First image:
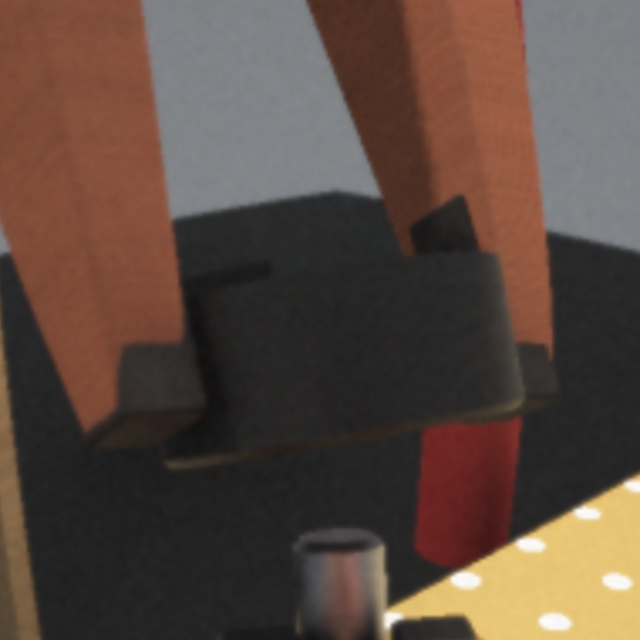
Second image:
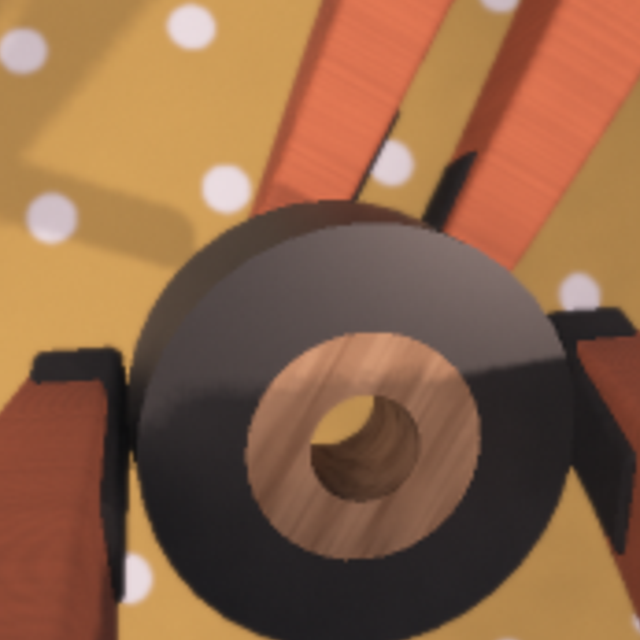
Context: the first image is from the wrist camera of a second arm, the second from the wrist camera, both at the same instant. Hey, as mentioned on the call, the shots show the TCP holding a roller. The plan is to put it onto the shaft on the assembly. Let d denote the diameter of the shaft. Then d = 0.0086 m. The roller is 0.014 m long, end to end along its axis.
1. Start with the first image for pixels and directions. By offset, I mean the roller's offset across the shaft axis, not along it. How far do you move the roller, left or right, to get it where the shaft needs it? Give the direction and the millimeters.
1.1 mm left

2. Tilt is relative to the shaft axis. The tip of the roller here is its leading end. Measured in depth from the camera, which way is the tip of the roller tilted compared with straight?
Toward the camera

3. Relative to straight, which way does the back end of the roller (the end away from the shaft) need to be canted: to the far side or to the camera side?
Camera side

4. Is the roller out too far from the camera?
Yes

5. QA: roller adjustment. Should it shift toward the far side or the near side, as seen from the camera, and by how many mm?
Near side, 4.0 mm

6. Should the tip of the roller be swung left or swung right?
It should be swung left.

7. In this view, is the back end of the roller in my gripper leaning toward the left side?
Yes
